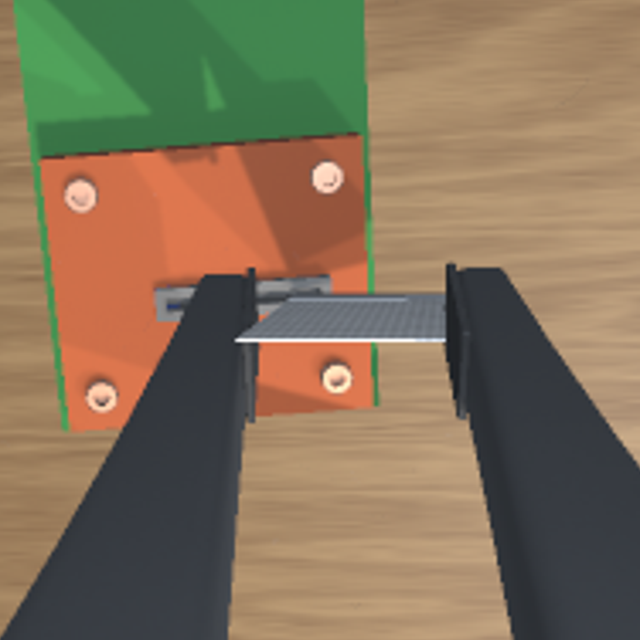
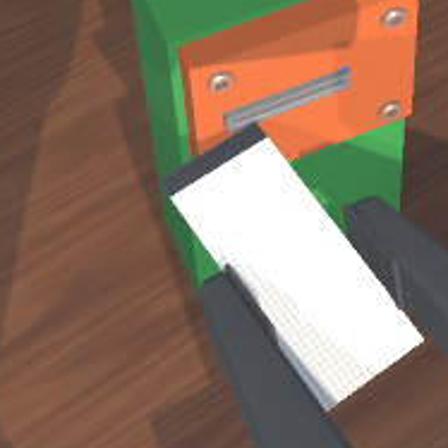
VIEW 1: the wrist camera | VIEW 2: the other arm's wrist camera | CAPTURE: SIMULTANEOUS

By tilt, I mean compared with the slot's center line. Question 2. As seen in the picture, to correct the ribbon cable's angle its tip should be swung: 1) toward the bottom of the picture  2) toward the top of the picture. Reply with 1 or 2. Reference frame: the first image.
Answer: 2
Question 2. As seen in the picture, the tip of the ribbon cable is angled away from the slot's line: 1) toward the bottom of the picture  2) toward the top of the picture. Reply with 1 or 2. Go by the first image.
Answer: 1
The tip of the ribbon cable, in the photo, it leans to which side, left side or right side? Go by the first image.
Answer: right
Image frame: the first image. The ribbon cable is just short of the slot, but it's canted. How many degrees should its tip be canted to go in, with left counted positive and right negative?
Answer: +13°
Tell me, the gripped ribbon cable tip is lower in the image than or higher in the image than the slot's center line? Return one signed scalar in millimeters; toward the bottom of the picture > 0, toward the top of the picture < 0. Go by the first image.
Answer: -1.3
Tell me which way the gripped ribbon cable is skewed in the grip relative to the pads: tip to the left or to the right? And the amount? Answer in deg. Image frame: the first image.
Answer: Right, 6°
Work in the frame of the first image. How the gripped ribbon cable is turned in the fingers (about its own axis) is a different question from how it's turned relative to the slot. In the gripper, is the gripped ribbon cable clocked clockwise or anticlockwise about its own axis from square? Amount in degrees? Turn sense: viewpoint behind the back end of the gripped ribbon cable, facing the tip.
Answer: 0°
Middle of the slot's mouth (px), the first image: (243, 299)
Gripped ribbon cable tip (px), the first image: (370, 295)
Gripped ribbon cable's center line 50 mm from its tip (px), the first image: (339, 339)
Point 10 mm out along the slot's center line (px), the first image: (248, 315)
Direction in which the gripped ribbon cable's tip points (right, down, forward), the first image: [0.18, -0.14, 0.97]
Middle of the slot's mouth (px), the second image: (289, 102)
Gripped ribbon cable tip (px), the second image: (207, 151)
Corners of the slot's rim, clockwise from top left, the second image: (234, 121), (343, 80), (343, 85), (234, 125)
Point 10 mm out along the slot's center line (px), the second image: (311, 143)
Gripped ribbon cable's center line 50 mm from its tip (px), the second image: (373, 373)
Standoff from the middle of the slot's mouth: 3.6 mm
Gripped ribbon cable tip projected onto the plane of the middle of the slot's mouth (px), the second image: (201, 136)
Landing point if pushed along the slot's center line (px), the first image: (367, 290)
